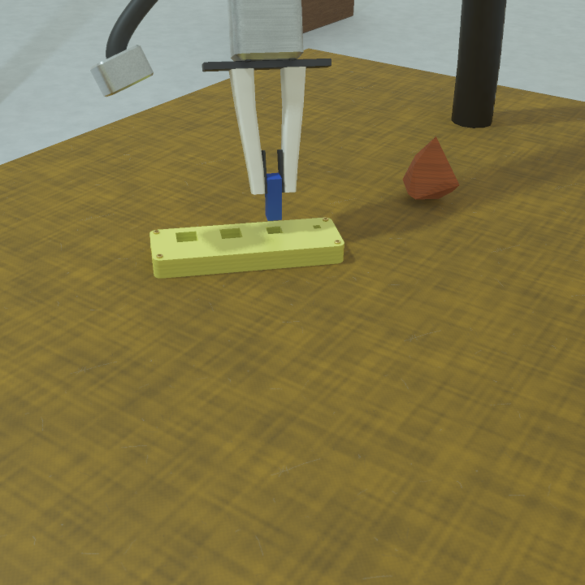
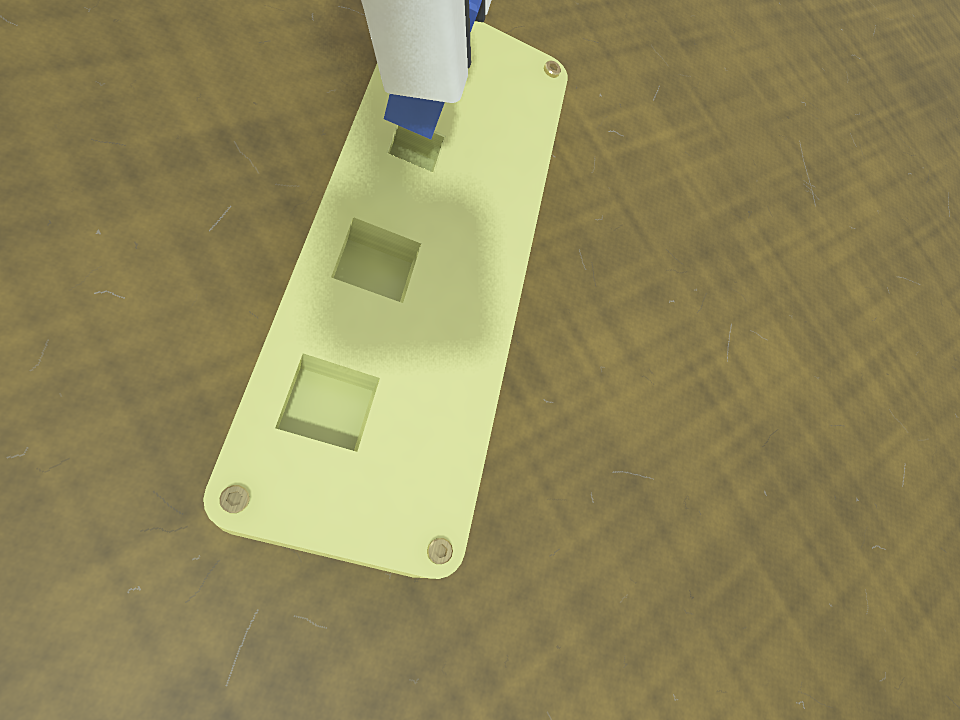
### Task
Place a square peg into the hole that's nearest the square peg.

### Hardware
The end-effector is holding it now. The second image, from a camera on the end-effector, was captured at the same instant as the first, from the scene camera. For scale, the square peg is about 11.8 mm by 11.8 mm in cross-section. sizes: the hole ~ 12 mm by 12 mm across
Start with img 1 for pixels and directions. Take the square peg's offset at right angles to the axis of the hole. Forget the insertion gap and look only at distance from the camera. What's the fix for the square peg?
Move it toward the camera.

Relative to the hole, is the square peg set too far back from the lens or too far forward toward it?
Too far back from the lens, 3 mm.

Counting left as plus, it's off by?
1 mm

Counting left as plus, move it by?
-1 mm
